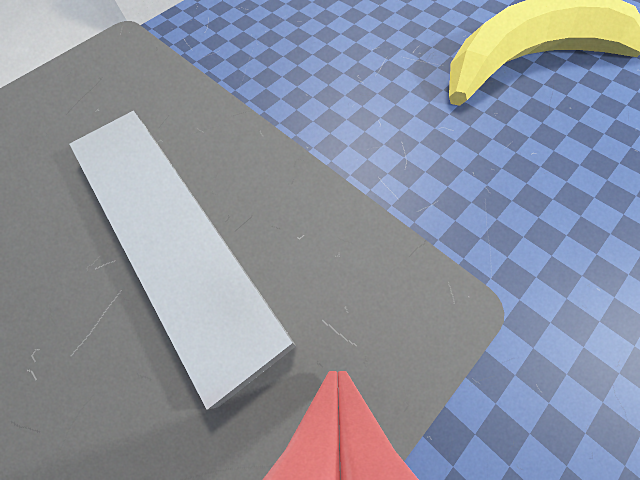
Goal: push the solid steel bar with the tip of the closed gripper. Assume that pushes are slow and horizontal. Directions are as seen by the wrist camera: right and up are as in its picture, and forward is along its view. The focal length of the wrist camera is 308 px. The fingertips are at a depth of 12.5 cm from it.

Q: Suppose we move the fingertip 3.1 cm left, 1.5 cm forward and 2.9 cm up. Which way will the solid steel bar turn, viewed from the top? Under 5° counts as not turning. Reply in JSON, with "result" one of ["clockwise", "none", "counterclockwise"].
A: {"result": "none"}

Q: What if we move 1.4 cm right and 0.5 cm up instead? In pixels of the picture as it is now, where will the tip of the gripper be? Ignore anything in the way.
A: (373, 364)
